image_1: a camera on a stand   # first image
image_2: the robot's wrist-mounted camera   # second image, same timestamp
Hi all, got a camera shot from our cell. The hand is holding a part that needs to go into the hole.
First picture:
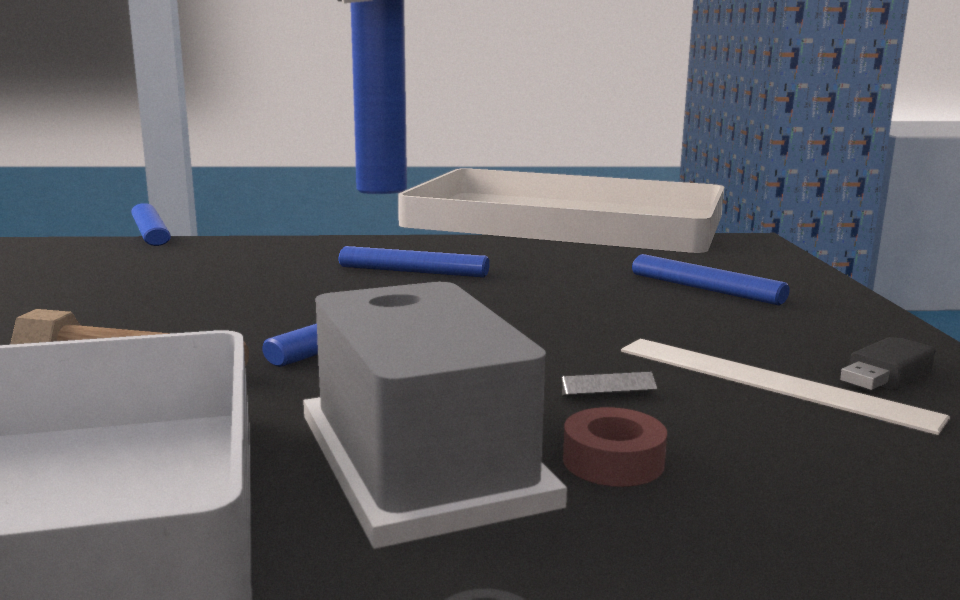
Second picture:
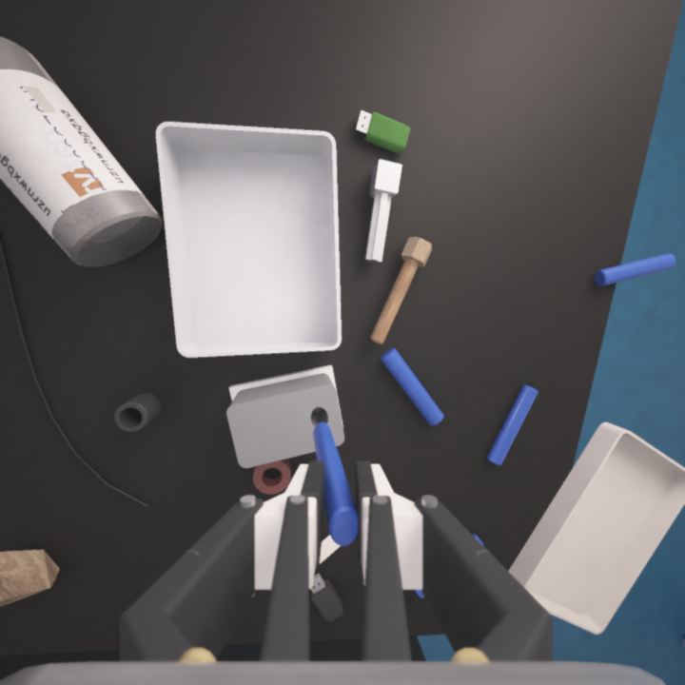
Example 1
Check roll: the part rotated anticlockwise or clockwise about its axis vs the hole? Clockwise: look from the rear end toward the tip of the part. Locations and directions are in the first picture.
clockwise
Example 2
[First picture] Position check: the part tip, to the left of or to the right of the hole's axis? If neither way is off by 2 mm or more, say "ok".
left
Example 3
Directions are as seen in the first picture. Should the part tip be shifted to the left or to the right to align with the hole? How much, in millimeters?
right, 3.2 mm
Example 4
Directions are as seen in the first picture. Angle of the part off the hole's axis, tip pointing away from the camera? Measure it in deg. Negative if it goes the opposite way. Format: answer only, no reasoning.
0
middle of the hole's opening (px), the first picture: (395, 300)
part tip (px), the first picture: (382, 191)
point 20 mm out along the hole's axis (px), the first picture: (393, 237)
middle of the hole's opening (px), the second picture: (319, 418)
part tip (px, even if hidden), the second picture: (322, 433)
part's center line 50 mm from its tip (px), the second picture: (333, 481)
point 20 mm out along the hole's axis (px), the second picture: (322, 429)
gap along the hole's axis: 34.4 mm
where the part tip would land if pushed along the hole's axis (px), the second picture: (317, 413)
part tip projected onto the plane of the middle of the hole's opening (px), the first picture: (384, 302)
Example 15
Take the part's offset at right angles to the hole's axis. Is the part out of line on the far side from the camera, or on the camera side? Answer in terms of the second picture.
On the camera side, 3.7 mm.
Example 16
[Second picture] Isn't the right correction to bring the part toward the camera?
No
